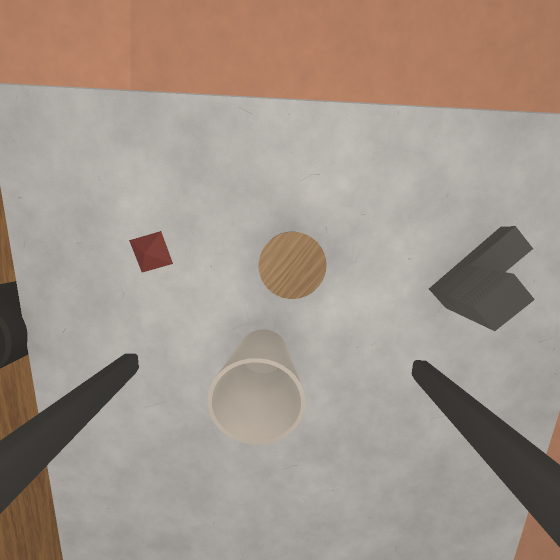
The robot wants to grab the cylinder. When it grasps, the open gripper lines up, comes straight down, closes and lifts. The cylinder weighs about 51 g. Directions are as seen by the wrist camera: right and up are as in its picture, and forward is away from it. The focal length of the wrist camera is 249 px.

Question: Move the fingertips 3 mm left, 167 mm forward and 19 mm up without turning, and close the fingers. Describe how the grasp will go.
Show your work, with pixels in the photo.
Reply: Open fingertips: (226, 291) and (324, 293)
Their height above the table: 7 mm
Way in: clear.
The fingers overlap it by 19 mm from their tips.
They only catch its edge, so the first finger pushes it aside.
Answer: A finger catches its edge, and pushes it aside.
